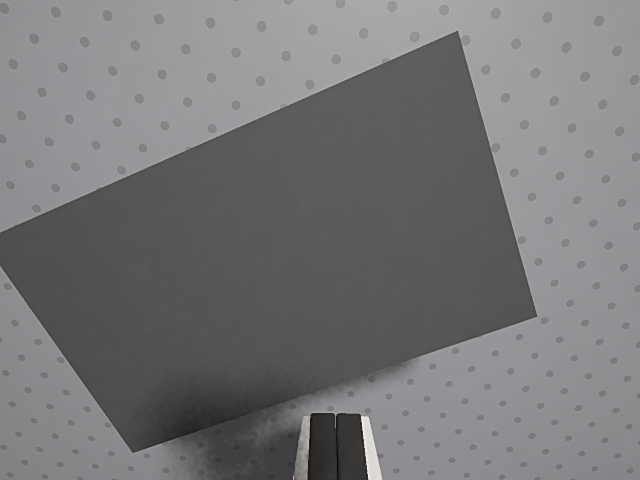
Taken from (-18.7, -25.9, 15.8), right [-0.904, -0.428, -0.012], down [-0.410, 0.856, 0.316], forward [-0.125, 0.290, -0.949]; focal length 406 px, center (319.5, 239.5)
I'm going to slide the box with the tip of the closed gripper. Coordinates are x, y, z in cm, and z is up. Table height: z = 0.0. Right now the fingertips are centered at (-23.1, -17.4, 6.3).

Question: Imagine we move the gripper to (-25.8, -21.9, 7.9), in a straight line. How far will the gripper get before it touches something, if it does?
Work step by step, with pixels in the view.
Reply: Path of the gripper's tip: (335, 445) to (521, 403)
Height above the table: 6.3 cm to 7.9 cm
Nothing is in the way.
Answer: All the way
